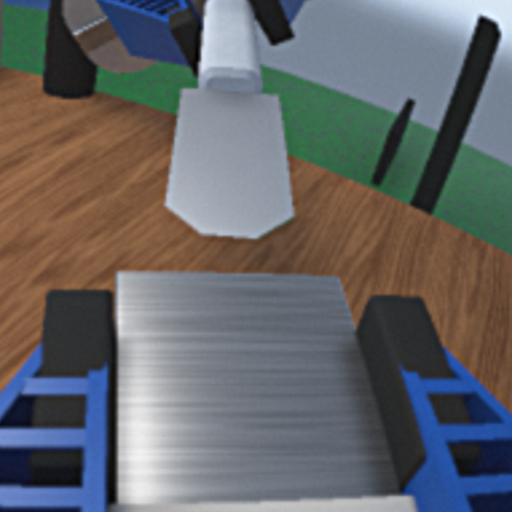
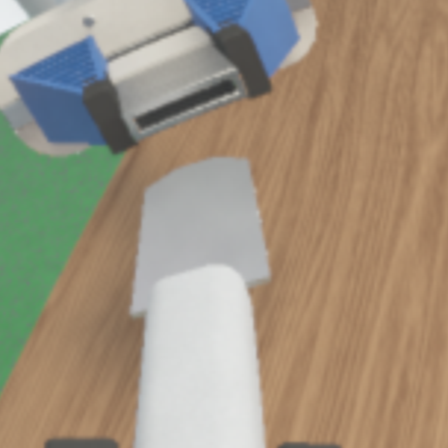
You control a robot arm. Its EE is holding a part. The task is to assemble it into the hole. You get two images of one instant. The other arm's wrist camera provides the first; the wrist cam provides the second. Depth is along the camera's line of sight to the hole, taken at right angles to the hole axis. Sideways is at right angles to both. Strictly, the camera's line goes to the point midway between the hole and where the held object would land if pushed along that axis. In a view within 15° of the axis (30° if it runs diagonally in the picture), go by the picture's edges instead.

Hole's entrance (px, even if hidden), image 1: [226, 294]
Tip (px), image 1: [229, 237]
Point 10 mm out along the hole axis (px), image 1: [219, 252]
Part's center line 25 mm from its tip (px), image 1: [230, 167]
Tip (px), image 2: [196, 163]
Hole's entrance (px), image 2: [185, 104]
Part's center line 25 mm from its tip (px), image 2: [197, 205]
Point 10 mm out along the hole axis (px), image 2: [190, 114]
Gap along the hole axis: 24.2 mm
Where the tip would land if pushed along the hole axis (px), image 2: [183, 135]
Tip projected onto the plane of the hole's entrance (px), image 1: [246, 329]
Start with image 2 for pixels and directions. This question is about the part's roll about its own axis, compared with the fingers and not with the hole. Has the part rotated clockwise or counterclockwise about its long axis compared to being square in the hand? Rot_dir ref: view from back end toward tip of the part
Counterclockwise
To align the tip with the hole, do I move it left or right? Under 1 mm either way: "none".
Right
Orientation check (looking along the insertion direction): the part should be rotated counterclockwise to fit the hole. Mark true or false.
True
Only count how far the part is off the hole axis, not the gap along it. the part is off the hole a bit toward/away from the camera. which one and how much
away, 8.2 mm
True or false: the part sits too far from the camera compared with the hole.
True
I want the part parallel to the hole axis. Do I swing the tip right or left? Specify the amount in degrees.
8° left
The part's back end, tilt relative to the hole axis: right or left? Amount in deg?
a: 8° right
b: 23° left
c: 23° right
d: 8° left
d
